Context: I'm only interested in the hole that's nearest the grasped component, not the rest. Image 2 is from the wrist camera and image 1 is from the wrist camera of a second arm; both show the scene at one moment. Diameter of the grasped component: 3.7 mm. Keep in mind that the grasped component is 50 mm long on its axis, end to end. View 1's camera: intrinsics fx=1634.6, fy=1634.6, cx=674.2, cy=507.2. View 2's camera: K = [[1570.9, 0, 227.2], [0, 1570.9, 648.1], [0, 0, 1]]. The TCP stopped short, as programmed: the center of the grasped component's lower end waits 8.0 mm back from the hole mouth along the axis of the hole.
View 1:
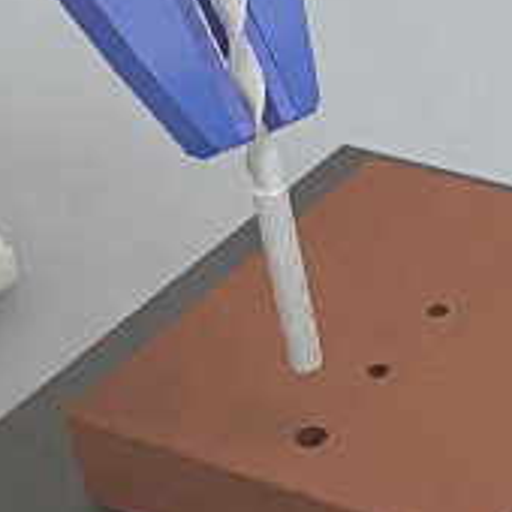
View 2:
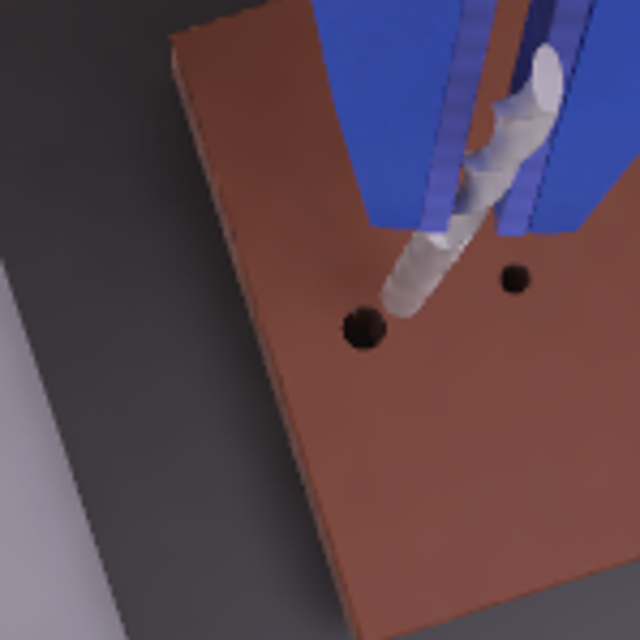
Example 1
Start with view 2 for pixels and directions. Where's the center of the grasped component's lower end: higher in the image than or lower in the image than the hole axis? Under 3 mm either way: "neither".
neither
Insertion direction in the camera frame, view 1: [0.00, 0.75, 0.66]
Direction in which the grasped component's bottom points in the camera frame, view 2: [-0.04, 0.01, 1.00]

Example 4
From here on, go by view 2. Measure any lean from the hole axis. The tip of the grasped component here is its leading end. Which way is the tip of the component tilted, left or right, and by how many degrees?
Left, 2 degrees

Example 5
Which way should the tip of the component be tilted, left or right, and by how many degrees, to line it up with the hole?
Right, 2 degrees
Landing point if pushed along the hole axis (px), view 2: [391, 307]
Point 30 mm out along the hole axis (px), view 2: [402, 286]
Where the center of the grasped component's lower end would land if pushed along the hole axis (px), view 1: [317, 420]
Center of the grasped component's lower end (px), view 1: [307, 366]
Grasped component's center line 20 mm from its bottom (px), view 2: [444, 231]
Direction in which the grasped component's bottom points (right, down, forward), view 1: [0.06, 0.81, 0.58]
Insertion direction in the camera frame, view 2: [0.00, -0.10, 0.99]
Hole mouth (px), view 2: [364, 328]
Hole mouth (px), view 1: [311, 436]
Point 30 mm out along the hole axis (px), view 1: [267, 214]
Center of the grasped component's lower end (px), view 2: [401, 296]

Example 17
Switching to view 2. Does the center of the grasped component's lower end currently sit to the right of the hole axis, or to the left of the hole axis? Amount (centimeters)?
Right, 0.24 cm

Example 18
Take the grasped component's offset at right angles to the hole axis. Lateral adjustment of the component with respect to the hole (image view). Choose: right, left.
Left
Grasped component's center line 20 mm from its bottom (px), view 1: [272, 206]

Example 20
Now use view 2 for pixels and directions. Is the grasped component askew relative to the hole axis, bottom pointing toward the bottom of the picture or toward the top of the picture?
Down

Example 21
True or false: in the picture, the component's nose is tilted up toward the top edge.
False
